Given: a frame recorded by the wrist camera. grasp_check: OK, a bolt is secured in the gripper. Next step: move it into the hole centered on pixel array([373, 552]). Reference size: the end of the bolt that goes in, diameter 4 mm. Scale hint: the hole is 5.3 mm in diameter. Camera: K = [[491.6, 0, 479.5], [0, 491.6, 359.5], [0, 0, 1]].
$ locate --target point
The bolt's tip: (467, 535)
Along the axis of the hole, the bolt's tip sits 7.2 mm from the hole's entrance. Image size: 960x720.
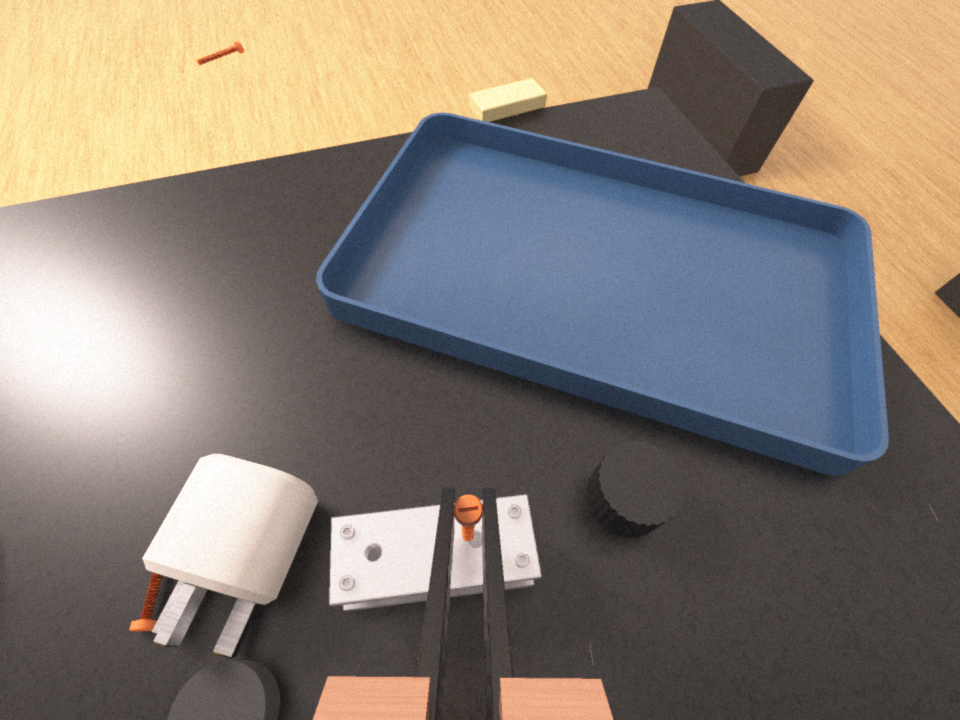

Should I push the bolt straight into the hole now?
No. Move the bolt 30.4 mm to the left and 4.0 mm toward the bottom of the picture. Then slide it straight in.
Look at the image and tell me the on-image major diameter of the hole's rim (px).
18 px
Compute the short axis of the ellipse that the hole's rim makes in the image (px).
16 px
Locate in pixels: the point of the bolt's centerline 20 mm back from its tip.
(468, 520)
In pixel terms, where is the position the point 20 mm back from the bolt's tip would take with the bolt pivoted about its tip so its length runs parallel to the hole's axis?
(468, 520)
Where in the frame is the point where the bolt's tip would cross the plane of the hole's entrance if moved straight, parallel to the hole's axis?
(467, 539)
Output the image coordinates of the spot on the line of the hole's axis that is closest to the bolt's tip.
(369, 548)
